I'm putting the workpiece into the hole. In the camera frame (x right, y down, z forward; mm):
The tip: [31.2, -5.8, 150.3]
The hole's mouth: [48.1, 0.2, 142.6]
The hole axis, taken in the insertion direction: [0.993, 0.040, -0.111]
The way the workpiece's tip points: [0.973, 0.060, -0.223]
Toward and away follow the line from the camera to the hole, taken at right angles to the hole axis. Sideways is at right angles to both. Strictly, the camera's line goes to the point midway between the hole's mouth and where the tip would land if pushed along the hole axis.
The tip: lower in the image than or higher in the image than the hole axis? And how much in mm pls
Higher, 5.1 mm

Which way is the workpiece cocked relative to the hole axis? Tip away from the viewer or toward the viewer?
Toward

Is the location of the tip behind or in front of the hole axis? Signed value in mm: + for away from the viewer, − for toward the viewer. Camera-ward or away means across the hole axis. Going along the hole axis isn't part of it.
5.9

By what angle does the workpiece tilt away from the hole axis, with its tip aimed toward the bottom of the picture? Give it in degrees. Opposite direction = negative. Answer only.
1
